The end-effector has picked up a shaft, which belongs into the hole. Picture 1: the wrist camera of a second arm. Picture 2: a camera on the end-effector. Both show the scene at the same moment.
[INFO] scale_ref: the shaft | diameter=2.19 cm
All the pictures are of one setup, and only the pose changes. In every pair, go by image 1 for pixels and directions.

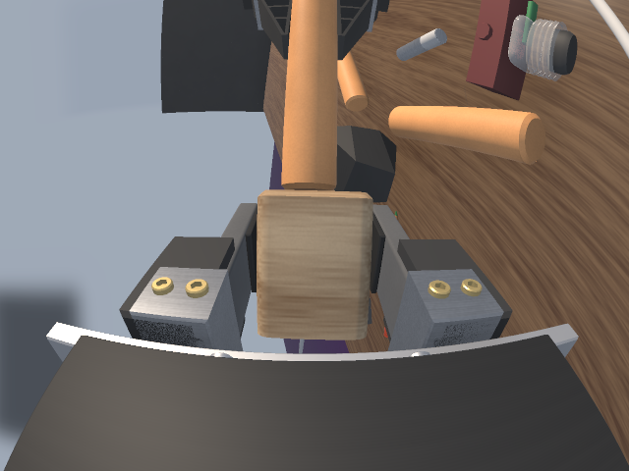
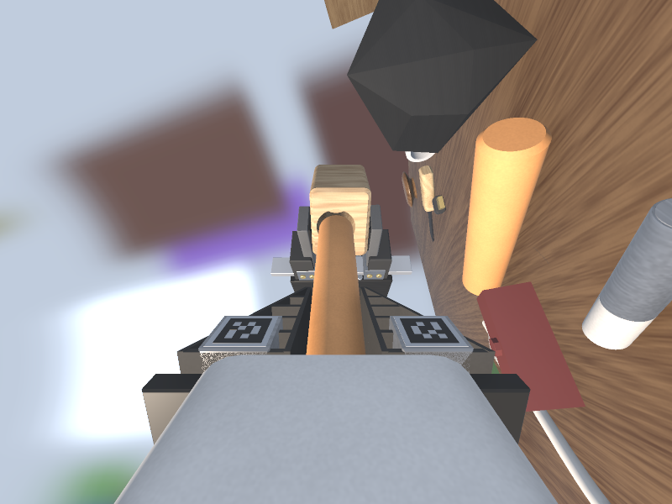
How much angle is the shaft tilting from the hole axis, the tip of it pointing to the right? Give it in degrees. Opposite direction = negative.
0
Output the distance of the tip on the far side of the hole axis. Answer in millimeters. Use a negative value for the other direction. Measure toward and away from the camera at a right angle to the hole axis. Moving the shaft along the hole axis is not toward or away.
0.0

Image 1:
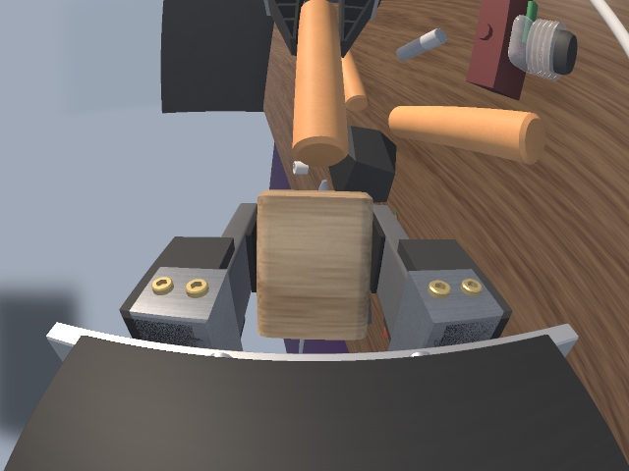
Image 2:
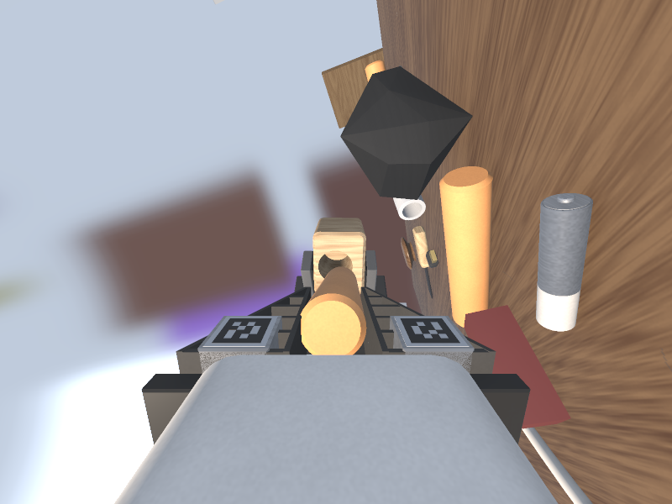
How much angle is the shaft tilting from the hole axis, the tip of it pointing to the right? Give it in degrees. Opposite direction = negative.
1
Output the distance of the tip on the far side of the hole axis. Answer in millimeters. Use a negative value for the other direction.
-5.0

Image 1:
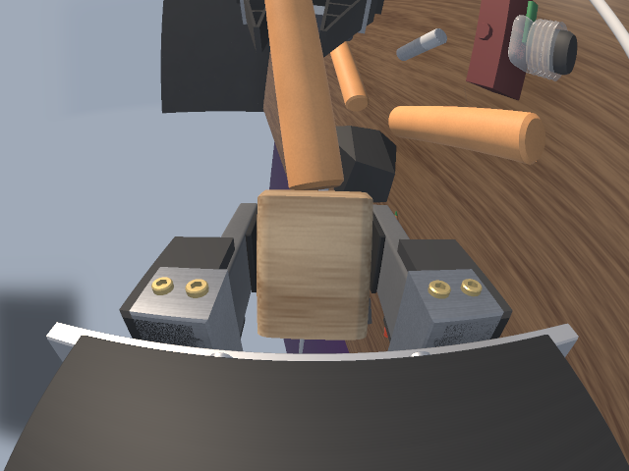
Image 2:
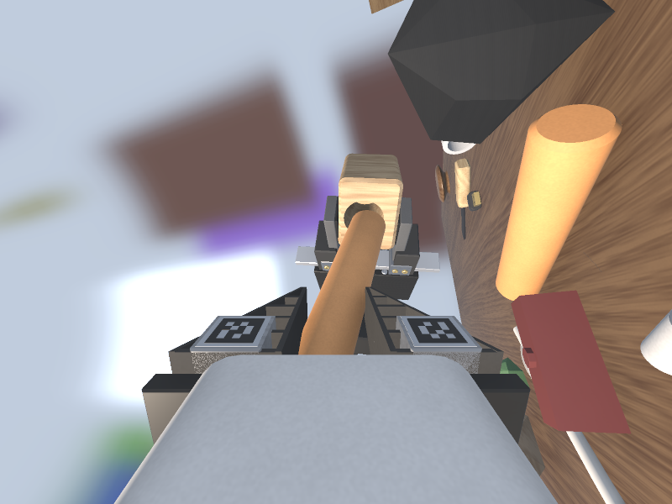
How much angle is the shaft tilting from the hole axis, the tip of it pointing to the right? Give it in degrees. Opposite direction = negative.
10
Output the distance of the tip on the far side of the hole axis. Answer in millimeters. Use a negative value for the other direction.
-1.7

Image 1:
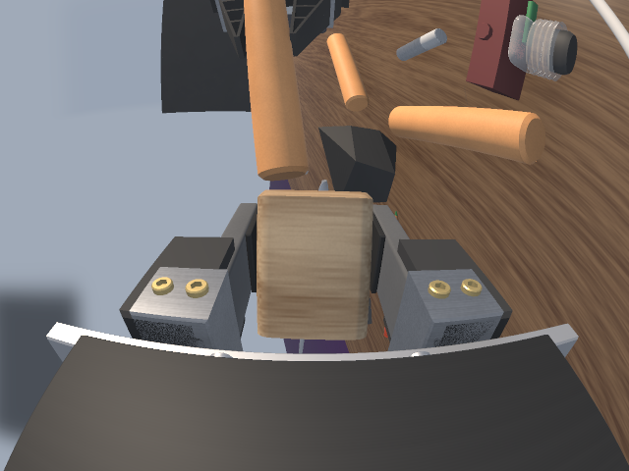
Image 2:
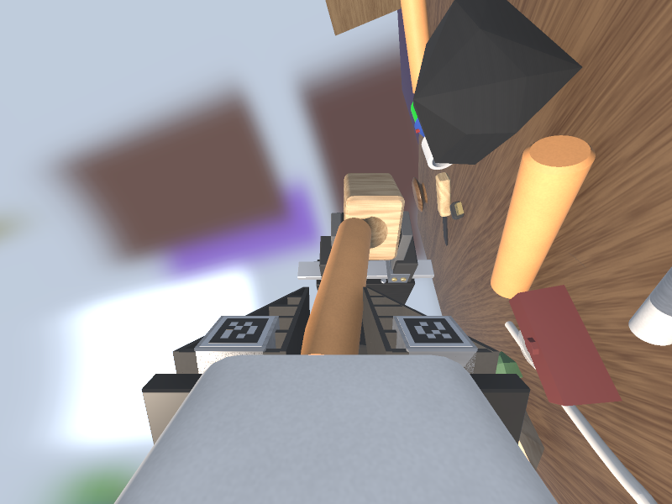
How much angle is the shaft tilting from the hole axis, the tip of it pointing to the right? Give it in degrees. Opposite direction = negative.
9
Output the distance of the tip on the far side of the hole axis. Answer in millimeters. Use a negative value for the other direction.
7.0
